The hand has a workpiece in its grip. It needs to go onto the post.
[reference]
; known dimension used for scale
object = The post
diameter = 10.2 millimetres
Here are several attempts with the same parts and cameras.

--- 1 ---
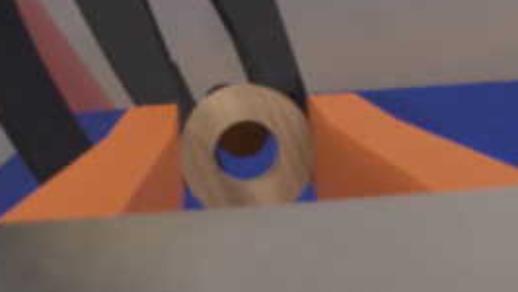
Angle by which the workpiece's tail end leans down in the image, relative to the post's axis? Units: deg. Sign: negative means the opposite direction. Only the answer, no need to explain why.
0
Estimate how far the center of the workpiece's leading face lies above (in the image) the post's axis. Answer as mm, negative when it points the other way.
-3.3
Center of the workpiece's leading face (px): (245, 149)
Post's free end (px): (242, 131)
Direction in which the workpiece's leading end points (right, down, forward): [-0.03, -0.09, 1.00]
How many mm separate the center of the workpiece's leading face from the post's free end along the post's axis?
Hard to tell from nearly end-on: probably 0 to 5 mm. A side view would settle it.

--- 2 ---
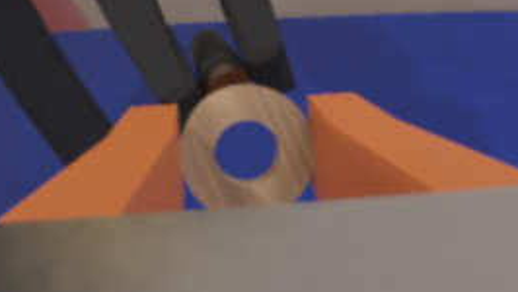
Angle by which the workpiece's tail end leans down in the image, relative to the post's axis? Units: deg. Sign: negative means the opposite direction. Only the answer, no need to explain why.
-6
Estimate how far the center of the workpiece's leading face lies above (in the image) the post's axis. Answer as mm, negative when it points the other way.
-6.7
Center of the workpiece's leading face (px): (245, 149)
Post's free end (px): (232, 94)
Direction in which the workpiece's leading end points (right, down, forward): [-0.03, -0.09, 1.00]
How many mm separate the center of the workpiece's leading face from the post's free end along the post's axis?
Hard to tell from nearly end-on: probably 13 to 31 mm. A side view would settle it.

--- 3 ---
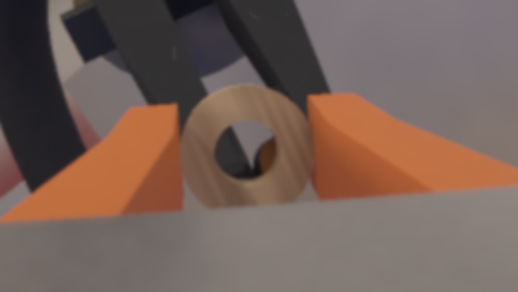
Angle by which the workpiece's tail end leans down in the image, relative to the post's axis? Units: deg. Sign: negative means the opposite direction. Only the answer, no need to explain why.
10
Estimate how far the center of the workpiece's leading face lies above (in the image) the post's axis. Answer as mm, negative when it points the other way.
1.0
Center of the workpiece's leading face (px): (245, 149)
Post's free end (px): (285, 158)
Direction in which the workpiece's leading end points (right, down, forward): [-0.03, -0.09, 1.00]
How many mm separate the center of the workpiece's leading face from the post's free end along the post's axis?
Hard to tell from nearly end-on: probably 0 to 16 mm. A side view would settle it.
